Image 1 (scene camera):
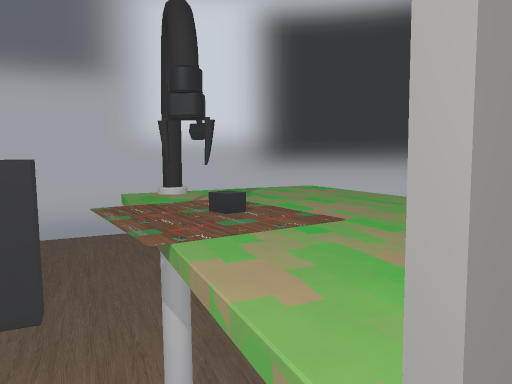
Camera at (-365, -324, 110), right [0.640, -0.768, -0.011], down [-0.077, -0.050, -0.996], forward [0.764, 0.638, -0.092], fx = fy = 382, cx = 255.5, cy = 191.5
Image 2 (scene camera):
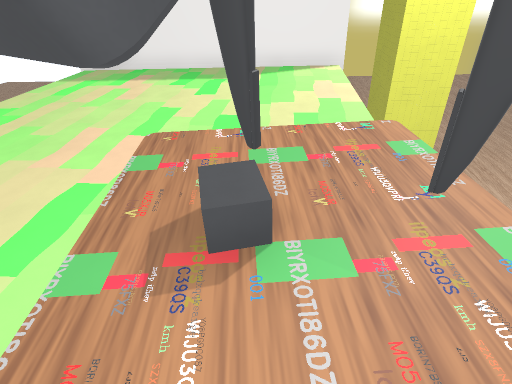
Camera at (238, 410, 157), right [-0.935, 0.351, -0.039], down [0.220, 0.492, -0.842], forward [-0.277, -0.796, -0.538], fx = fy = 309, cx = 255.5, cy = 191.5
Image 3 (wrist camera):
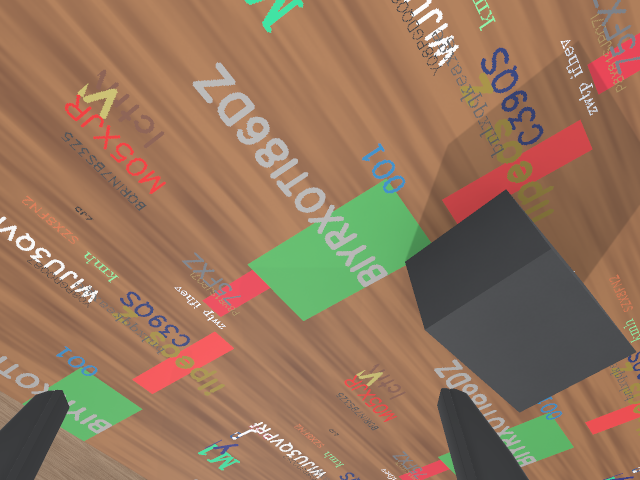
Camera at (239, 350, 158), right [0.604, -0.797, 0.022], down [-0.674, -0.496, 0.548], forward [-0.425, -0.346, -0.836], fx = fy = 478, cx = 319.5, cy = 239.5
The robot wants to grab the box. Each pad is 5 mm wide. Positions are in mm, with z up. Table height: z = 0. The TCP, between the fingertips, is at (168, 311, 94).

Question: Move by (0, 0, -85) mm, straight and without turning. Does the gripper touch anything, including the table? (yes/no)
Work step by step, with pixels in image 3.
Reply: Path of the gripper's tip: (254, 396) to (277, 197)
Height above the table: 94 mm to 9 mm
Nothing is in the way.
Answer: no

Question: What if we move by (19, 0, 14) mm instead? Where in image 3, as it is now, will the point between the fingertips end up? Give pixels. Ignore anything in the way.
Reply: (311, 404)

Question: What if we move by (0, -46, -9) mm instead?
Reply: (412, 437)

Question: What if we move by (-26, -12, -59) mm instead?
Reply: (259, 307)

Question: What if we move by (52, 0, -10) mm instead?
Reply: (421, 190)

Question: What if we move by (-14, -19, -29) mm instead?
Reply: (294, 365)

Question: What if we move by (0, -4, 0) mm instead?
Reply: (271, 404)
